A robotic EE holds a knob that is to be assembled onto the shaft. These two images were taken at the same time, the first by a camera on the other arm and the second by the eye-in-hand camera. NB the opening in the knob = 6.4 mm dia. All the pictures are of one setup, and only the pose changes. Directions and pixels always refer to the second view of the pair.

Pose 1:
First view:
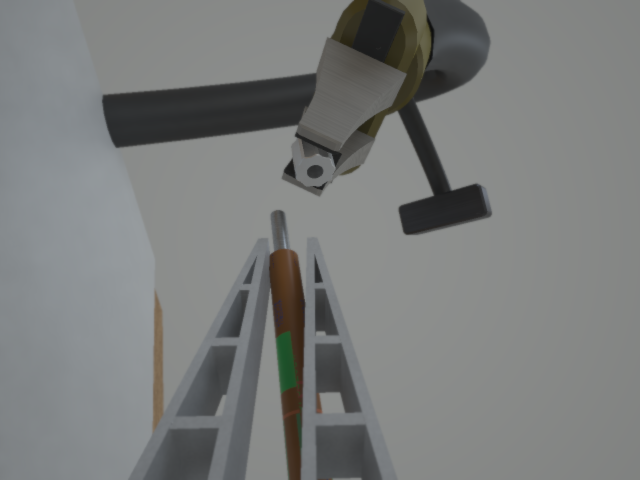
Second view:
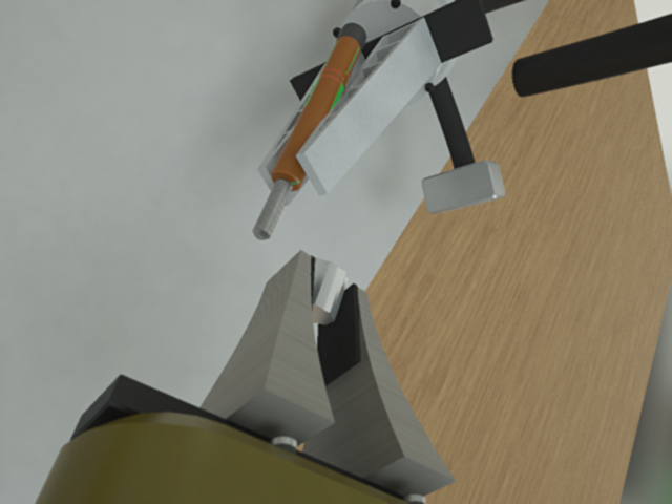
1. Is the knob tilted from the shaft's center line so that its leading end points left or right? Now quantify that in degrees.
0°
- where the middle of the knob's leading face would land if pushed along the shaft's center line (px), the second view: (327,264)
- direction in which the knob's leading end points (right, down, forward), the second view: [0.29, -0.82, 0.48]

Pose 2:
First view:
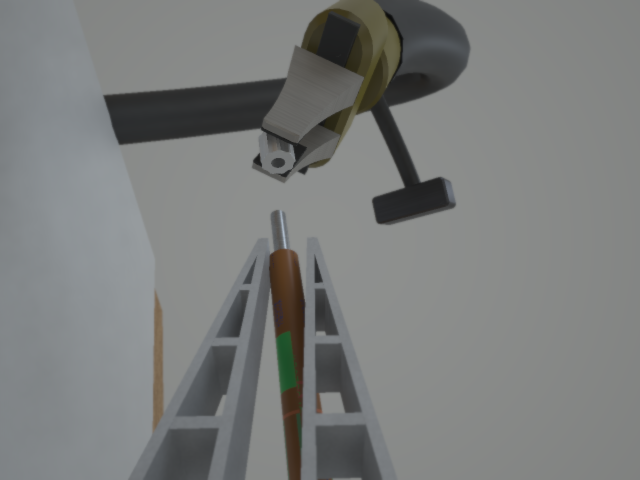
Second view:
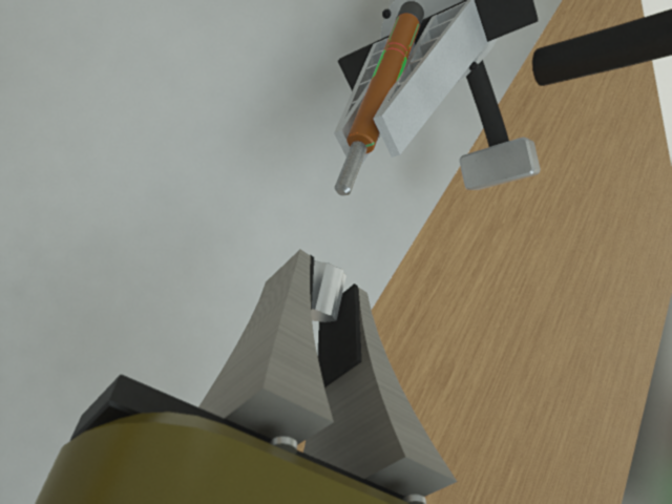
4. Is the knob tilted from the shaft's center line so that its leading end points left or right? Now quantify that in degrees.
left, 7°
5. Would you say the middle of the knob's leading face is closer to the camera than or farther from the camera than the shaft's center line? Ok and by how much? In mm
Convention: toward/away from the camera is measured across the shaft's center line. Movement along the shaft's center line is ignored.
closer, 1.1 mm
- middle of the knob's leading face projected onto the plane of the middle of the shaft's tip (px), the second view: (350,194)
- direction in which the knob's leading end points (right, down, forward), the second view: [0.21, -0.91, 0.35]

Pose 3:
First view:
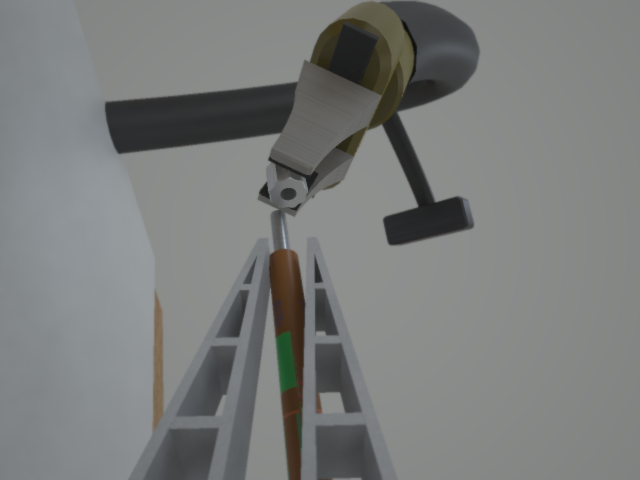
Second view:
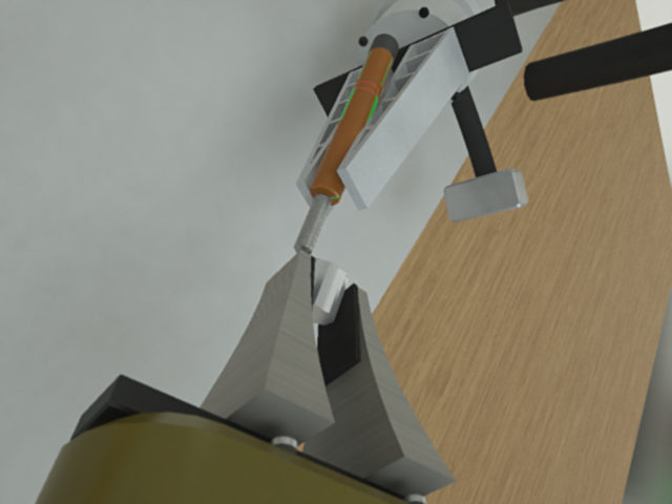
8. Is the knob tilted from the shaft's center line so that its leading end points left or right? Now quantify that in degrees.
right, 1°
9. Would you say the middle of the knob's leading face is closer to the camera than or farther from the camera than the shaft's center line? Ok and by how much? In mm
farther, 1.8 mm
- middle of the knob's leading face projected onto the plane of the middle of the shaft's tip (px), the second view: (327,266)
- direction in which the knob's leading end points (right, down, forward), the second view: [0.32, -0.82, 0.48]
